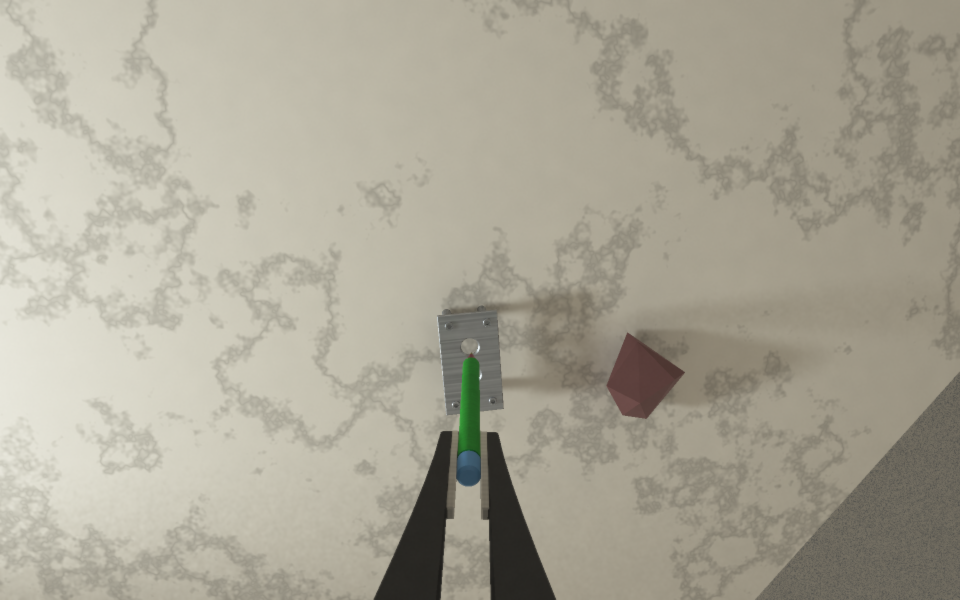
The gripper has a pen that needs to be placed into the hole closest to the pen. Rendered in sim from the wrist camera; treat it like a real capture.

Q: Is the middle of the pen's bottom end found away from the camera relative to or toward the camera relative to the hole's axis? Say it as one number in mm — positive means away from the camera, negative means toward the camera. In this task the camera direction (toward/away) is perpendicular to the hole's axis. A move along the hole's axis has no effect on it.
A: -0.3

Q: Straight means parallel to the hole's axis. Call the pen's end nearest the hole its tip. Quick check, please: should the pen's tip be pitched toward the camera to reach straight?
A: No

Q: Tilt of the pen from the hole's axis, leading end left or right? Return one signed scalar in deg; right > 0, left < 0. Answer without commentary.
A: 6

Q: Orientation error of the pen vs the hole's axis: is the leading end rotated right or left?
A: Right

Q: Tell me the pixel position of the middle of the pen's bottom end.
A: (471, 353)

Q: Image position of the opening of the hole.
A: (469, 347)

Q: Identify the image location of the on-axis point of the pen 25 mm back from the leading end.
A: (470, 374)

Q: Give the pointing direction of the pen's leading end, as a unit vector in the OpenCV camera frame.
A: [-0.01, -0.28, 0.96]

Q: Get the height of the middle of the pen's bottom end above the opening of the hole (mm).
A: 10.9

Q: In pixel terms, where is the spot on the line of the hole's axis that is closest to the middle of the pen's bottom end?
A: (471, 353)

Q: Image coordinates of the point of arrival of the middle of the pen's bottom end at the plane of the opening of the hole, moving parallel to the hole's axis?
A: (469, 346)

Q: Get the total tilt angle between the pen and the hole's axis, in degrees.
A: 7
